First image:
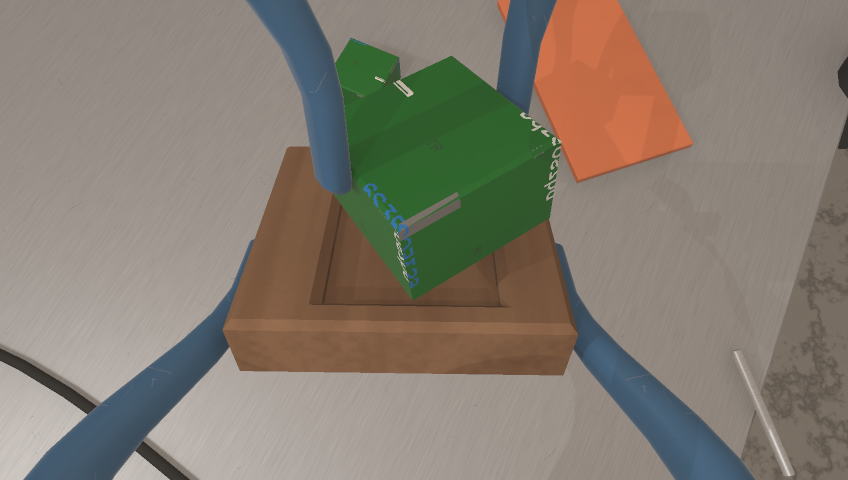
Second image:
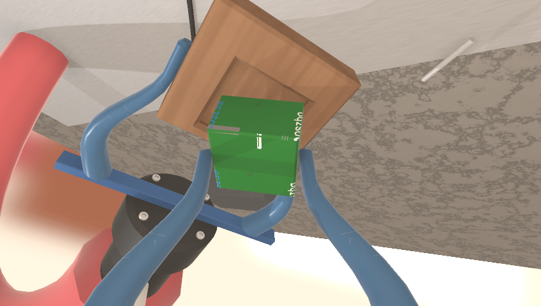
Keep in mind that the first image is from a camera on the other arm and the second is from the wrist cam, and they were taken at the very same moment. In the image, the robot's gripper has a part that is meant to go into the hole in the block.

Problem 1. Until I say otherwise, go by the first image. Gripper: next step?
Swing the part's rear end 6 degrees to the right and 9 degrees further from the camera, pivoting on its leading end. Twist it 33 degrees clockwise, as seen from its rear end. Shift the part 5 mm to the left. Then guide it straight in.
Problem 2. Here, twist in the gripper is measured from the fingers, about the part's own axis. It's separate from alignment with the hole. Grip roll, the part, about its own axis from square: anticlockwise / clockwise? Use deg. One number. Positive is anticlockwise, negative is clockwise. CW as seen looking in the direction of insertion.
0
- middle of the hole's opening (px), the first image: (413, 236)
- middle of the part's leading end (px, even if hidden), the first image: (437, 208)
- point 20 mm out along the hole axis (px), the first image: (413, 163)
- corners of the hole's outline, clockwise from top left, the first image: (342, 185), (487, 187), (501, 299), (320, 297)
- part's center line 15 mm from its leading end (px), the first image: (432, 158)
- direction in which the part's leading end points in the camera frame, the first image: [0.09, 0.60, 0.79]
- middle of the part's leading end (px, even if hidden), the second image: (263, 129)
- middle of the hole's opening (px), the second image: (252, 114)
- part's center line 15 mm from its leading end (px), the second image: (257, 153)
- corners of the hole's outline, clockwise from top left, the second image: (237, 62), (309, 103), (265, 156), (198, 124)
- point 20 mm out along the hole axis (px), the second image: (251, 142)
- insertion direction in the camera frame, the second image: [-0.02, -0.65, 0.76]
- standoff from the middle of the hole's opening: 8 mm
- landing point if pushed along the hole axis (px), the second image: (263, 119)
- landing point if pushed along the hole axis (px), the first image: (436, 235)
